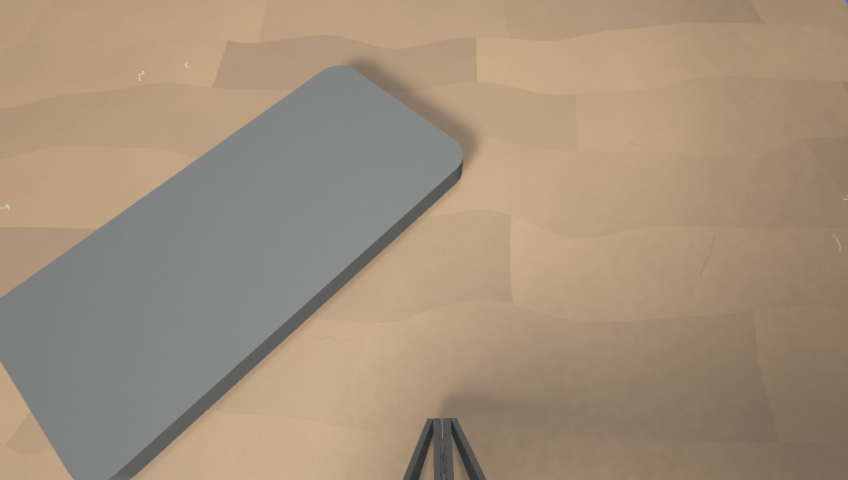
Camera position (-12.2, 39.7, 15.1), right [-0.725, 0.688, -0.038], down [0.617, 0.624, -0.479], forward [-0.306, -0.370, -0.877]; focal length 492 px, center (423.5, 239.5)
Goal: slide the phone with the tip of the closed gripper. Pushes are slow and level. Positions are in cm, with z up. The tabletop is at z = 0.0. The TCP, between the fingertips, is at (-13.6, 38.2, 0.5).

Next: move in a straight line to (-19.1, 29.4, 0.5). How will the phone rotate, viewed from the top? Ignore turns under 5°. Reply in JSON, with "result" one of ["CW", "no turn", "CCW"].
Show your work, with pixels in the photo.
The push goes from (442, 425) to (384, 143).
In the photo, it goes mostly up.
The center of mass is at (246, 236).
The push's line passes right of the center of mass.
Pushing up, right of the center of mass, turns it counterclockwise.
Answer: {"result": "CCW"}

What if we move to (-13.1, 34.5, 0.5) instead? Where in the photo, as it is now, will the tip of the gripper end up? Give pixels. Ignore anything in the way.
(348, 344)

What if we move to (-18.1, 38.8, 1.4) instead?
(570, 322)

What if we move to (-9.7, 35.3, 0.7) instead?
(267, 447)

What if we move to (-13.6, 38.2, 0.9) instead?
(443, 421)
